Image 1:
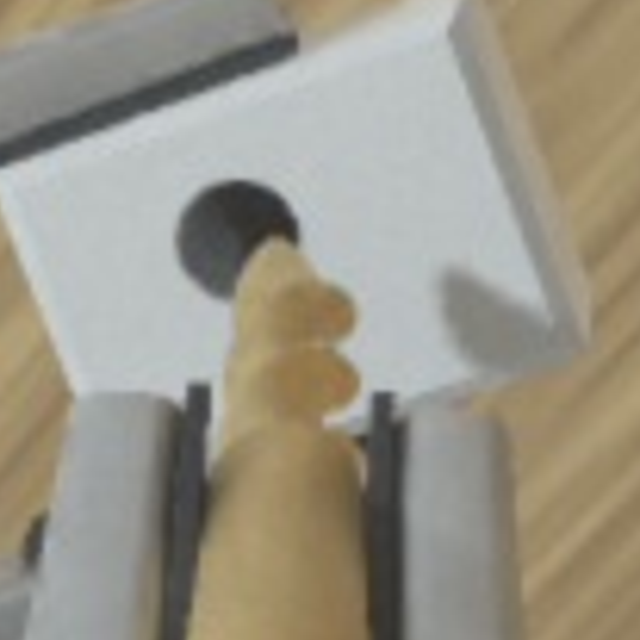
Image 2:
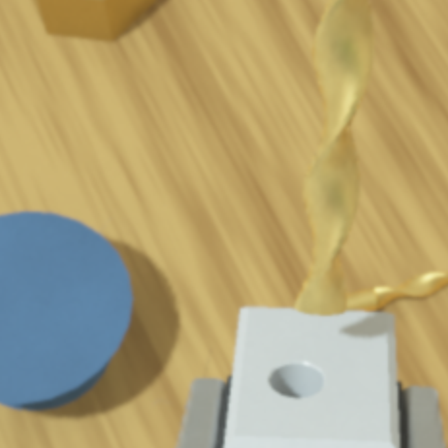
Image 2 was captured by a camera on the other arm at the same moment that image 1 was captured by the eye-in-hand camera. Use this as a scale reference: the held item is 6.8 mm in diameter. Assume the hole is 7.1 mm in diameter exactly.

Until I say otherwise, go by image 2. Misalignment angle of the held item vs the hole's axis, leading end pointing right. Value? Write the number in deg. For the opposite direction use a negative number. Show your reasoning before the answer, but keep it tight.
Leading end at (320, 309)
30 mm back along its center line: (340, 82)
If it were straight, that would be at (329, 89)
The difference has a component of 10.8 px right
At about 9.02 px/mm, that's 10.8 / 9.02 = 1.2 mm
Its rear end leans asin(1.2 / 30) = 2° that way, so its leading end points left
So: -2
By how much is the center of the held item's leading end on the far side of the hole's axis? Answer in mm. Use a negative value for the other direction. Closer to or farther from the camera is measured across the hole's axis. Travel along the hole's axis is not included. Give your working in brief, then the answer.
Leading end at (320, 309), hole at (297, 379)
Gap along the axis ≈ 9.0 mm
Pushed straight in, it lands at (318, 364)
Its miss has a component of 15.4 px to the far side
Scale that way ≈ 4.86 px/mm
Offset = 15.4 / 4.86 = 3.2 mm
So: 3.2
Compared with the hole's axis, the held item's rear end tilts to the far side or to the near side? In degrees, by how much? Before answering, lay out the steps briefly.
If it were straight, the held item would be seen about 54° from end-on
It's seen about 57° from end-on
Its rear end leans 57 - 54 = 3° to the far side, so its leading end points to the near side
So: far side, 3 deg
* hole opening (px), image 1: (240, 242)
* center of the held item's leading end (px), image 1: (295, 294)
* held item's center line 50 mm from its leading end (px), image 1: (284, 512)
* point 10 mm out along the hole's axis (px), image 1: (222, 271)
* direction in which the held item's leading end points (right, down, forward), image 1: [-0.01, -0.23, 0.97]
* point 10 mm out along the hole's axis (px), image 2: (298, 317)
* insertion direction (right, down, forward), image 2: [-0.04, 0.75, 0.66]
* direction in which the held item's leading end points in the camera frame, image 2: [-0.08, 0.79, 0.61]
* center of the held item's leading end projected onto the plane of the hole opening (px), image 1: (308, 267)
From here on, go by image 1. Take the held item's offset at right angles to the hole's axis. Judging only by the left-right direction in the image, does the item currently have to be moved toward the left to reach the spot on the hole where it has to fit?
Yes
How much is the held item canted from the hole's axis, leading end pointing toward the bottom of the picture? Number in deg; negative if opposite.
-1
